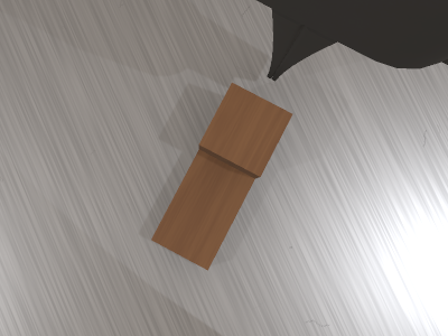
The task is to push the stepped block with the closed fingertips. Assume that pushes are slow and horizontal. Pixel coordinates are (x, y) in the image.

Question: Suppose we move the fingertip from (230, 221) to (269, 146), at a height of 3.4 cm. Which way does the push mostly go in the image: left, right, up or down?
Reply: up

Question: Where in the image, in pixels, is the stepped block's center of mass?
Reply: (228, 161)

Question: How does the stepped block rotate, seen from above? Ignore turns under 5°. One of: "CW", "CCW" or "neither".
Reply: CCW
